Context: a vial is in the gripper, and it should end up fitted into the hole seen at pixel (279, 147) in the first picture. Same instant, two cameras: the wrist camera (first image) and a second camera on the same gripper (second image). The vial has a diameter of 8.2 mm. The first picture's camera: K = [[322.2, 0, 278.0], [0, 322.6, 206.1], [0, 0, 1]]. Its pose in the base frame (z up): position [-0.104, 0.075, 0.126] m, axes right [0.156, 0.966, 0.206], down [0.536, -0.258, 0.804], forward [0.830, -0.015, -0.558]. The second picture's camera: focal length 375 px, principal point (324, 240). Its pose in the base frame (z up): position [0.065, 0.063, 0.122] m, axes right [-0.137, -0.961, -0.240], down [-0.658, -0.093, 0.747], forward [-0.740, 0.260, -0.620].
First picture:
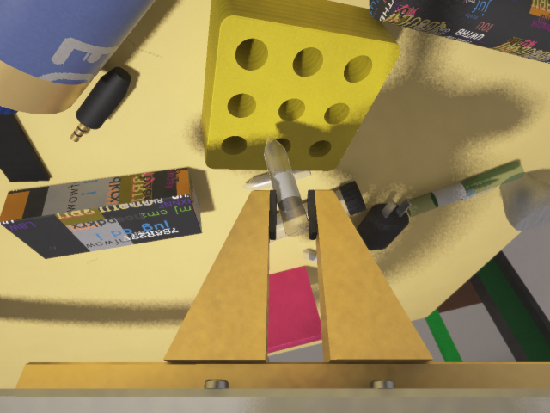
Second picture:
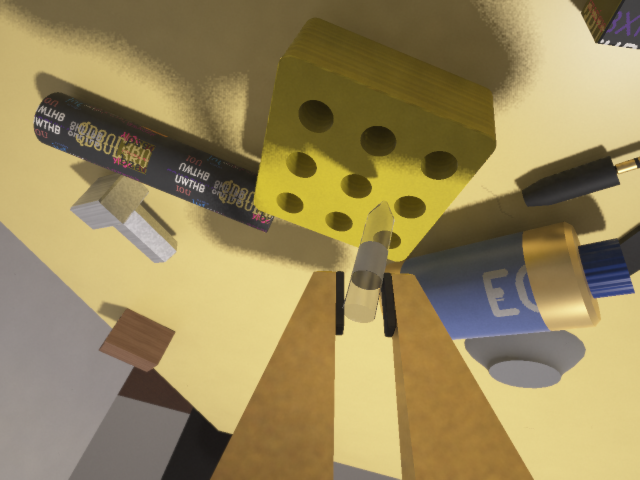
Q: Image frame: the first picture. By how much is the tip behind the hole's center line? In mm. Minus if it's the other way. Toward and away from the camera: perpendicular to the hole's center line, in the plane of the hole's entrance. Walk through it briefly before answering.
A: The first picture: tip at (270, 138), hole at (279, 147)
The second picture: tip at (384, 203), hole at (378, 141)
Let g be the gap along the axis, d the offset away from the first picture's camera, and s the offset to the right in the first picture
s ≈ -2.4 mm
In the first picture it looks -4.4 mm out along the axis: 0.72 g + 0.69 d + 0.01 s = -4.4
In the second picture it looks 17.5 mm out along the axis: 0.58 g - 0.78 d + 0.22 s = 17.5
Solving: g = 9.4 mm, d = -16.1 mm
Answer: -16.1

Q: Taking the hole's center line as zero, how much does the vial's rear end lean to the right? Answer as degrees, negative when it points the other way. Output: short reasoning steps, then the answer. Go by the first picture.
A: Tip at (270, 138)
30 mm back along its center line: (289, 202)
If it were straight, that would be at (287, 200)
The difference has a component of 1.1 px to the right
At about 3.03 px/mm, that's 1.1 / 3.03 = 0.4 mm
Its rear end leans asin(0.4 / 30) = 1° that way, so its tip points to the left
Answer: 1

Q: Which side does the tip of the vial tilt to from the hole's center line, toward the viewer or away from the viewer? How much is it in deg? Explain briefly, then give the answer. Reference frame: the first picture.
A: Tip at (270, 138)
30 mm back along its center line: (289, 202)
If it were straight, that would be at (287, 200)
The difference has a component of 2.0 px away from the viewer
At about 1.71 px/mm, that's 2.0 / 1.71 = 1.2 mm
Its rear end leans asin(1.2 / 30) = 2° that way, so its tip points toward the viewer
Answer: 2° toward

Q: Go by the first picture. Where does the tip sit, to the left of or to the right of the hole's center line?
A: left
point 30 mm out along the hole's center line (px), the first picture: (295, 202)
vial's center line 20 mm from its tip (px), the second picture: (373, 250)
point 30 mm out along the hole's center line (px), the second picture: (359, 212)
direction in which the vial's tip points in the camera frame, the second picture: [0.26, -0.72, 0.64]
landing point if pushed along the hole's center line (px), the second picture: (388, 183)
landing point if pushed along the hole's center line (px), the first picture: (265, 121)
